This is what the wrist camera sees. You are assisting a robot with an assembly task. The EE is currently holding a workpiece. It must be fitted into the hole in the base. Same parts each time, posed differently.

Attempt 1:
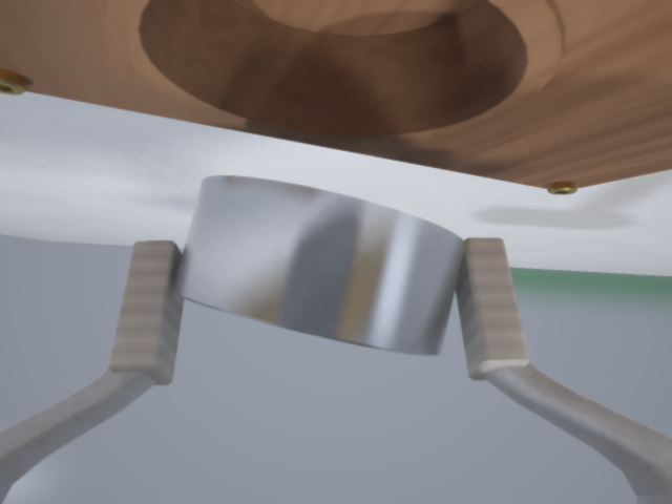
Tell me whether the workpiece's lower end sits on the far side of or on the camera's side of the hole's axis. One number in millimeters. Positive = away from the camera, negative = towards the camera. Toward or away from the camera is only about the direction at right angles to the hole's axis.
22.8
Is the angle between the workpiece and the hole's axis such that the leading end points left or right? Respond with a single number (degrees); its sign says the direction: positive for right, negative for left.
9
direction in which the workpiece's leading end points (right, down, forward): [0.23, -0.97, 0.08]

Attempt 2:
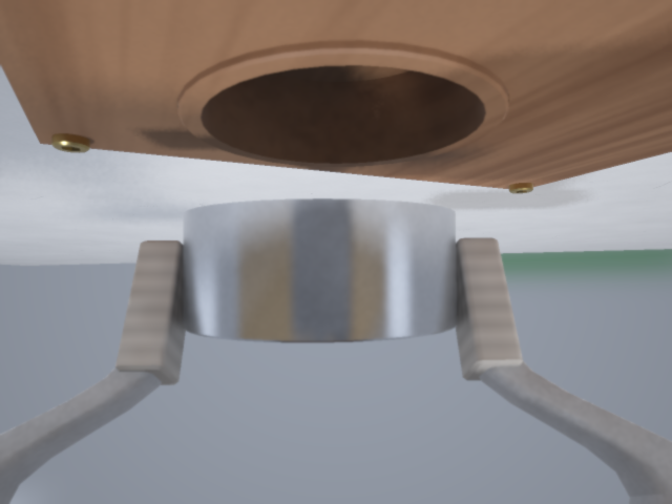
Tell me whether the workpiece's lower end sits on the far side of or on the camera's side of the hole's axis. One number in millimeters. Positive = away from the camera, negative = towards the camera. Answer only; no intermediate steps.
2.9
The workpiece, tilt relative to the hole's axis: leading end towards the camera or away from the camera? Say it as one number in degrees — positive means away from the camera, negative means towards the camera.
-3
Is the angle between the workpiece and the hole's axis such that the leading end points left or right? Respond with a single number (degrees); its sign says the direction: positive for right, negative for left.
0
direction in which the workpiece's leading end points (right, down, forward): [-0.01, -1.00, 0.03]

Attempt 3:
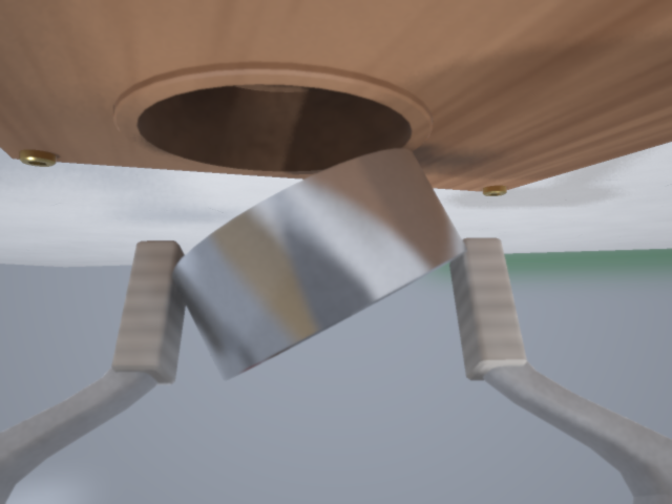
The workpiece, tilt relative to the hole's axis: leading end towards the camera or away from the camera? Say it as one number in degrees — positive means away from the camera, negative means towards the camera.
5
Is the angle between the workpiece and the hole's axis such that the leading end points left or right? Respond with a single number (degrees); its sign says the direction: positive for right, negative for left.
-27
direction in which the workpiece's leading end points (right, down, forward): [-0.47, -0.88, 0.11]

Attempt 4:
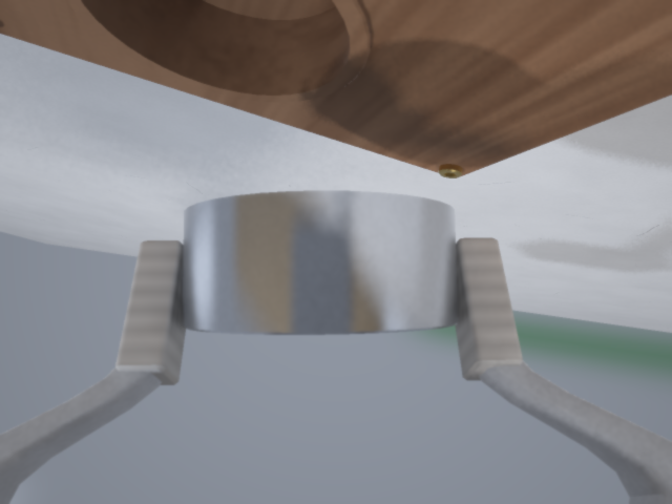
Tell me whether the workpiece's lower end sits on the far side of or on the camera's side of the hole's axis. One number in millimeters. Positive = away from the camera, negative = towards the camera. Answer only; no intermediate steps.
1.2
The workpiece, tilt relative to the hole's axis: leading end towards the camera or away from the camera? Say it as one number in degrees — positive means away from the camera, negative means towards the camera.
-3
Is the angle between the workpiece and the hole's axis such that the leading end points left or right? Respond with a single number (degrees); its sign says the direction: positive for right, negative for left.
-11
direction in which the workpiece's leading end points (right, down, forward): [-0.01, -1.00, 0.08]
